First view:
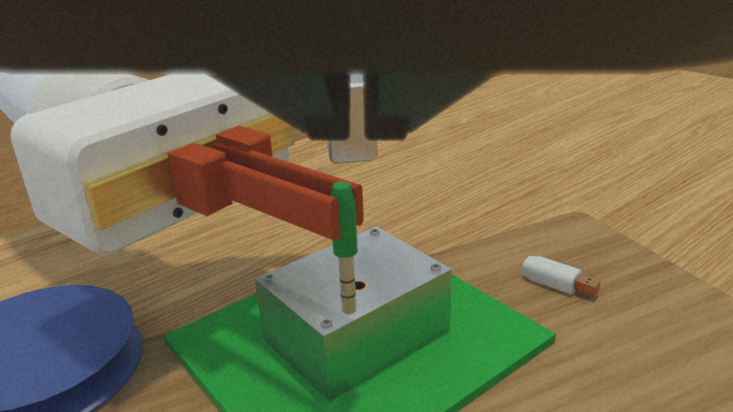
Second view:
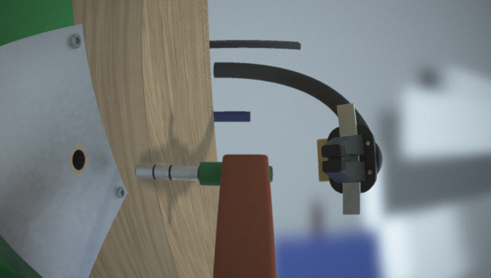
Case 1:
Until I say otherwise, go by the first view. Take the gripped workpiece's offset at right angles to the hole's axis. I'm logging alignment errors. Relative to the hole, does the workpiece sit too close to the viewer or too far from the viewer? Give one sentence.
It sits too close to the viewer.

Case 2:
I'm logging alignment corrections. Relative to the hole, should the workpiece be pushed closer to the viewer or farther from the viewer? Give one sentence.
It should be pushed farther from the viewer.

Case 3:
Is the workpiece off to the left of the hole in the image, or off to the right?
It's off to the left.

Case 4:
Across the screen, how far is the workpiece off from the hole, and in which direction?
4.7 mm to the left

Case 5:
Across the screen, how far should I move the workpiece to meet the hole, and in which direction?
4.7 mm to the right
